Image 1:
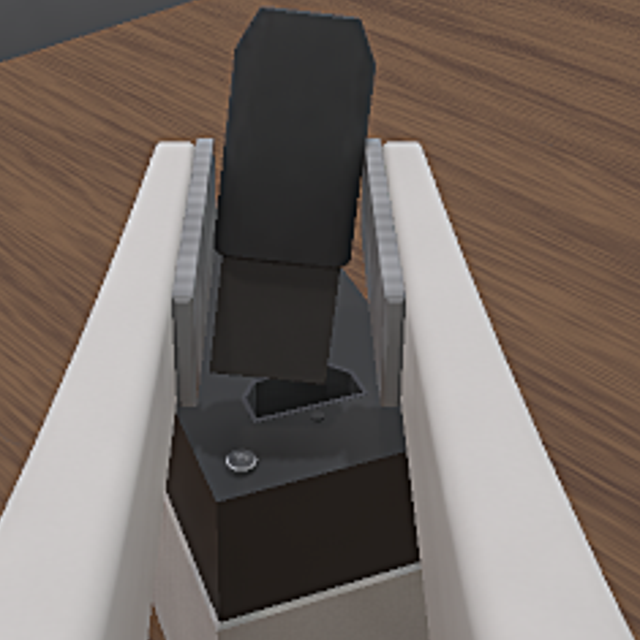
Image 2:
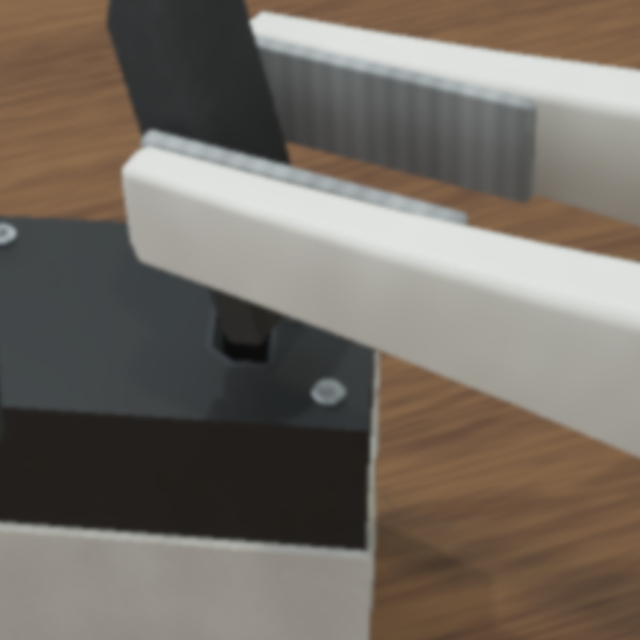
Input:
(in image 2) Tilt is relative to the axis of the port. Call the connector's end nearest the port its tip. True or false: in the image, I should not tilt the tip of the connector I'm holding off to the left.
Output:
False
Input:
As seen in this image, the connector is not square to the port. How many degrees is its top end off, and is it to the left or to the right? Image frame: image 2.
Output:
13 degrees, to the left
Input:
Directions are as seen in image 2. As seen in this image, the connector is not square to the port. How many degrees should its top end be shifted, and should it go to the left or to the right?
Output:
13 degrees, to the right
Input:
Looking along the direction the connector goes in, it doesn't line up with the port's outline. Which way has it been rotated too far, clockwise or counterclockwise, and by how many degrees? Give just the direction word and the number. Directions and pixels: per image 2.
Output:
clockwise 21
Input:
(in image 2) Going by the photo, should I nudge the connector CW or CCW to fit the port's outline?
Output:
Nudge it 21° CCW.
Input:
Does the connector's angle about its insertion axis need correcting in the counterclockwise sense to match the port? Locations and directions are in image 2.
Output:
Yes.
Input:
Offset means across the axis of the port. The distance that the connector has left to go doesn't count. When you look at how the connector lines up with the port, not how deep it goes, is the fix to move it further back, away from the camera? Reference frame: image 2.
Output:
Yes
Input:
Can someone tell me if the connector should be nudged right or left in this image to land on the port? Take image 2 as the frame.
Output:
It should be nudged left.
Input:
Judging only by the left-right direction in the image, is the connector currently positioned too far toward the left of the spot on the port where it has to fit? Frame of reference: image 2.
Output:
No
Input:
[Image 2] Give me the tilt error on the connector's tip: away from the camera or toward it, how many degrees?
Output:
Toward the camera, 14°
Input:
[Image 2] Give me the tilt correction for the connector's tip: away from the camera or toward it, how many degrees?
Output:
Away from the camera, 14°
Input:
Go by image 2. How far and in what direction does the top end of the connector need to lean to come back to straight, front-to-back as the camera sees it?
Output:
14° toward the camera
